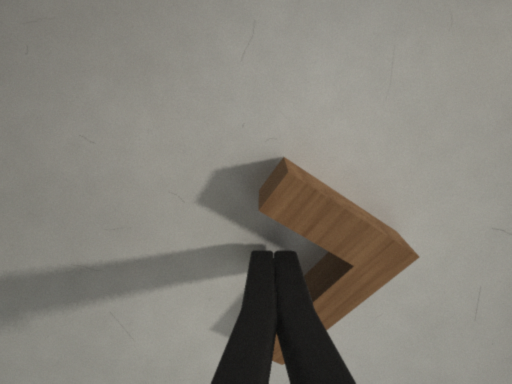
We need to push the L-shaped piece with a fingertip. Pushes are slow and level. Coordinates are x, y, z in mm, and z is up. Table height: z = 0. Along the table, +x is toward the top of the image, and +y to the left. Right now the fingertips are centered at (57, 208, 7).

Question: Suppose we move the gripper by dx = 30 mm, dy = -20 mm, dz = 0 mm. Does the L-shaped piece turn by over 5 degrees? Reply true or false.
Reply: true
